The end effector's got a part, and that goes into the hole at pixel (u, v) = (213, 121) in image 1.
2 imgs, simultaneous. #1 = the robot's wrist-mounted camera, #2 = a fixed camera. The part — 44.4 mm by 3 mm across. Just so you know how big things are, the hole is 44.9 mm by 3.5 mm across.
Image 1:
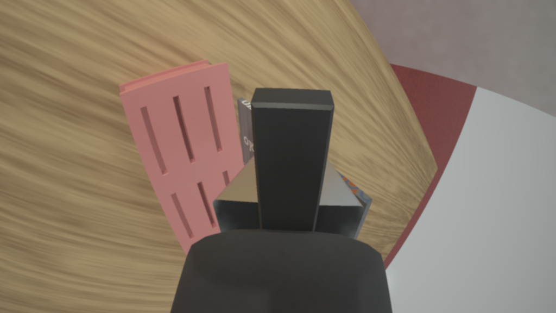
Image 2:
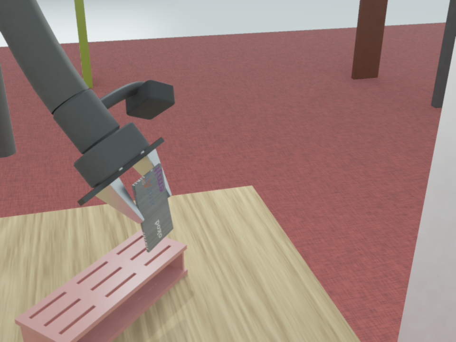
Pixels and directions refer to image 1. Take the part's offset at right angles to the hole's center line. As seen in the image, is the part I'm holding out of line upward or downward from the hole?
downward
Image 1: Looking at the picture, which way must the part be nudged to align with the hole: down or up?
Up
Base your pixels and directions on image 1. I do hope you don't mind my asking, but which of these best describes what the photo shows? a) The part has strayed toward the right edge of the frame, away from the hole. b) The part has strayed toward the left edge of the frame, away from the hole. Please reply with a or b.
a
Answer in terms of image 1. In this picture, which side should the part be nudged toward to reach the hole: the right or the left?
It should be nudged toward the left.
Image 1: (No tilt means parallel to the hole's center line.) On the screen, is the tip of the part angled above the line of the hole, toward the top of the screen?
Yes
